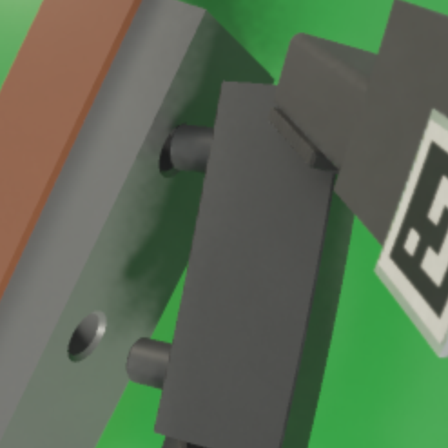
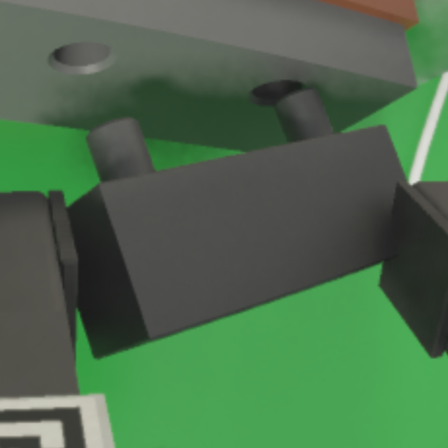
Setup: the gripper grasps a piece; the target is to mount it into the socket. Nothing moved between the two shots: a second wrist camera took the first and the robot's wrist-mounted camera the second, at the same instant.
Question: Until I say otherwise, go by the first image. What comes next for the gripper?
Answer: Tilt the piece's back end 16° toward the bottom of the picture, pivoting on its leading end. Move the piece 1.0 mm toward the bottom of the picture and 3.7 mm away from the viewer. Then push it straight in.

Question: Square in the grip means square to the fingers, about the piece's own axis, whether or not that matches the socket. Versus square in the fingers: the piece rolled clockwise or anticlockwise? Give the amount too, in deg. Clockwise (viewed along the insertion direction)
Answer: 21° clockwise

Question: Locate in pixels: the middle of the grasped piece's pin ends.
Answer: (158,252)

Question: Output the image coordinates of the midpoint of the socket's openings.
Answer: (131,244)

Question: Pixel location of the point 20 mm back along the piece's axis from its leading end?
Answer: (259,270)

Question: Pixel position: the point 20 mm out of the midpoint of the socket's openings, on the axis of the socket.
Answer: (217,290)

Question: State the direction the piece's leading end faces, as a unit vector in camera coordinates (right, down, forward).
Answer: [-0.82, -0.16, 0.55]

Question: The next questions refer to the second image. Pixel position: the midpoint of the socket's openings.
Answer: (186,76)

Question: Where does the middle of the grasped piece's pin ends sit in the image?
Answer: (209,110)

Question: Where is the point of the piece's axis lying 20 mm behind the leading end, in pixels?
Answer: (251,223)

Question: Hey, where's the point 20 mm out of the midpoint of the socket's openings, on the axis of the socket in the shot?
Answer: (199,186)

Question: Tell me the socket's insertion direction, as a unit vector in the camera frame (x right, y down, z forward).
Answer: [-0.04, -0.96, 0.29]

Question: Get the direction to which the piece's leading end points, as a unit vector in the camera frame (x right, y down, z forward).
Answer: [-0.30, -0.94, 0.17]

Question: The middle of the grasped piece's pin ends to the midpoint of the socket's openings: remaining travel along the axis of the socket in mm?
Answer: 7.7 mm

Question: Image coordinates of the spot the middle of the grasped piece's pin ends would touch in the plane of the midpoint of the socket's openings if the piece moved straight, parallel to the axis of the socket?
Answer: (204,68)

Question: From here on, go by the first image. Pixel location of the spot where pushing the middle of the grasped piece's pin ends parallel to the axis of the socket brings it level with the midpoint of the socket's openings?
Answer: (125,235)
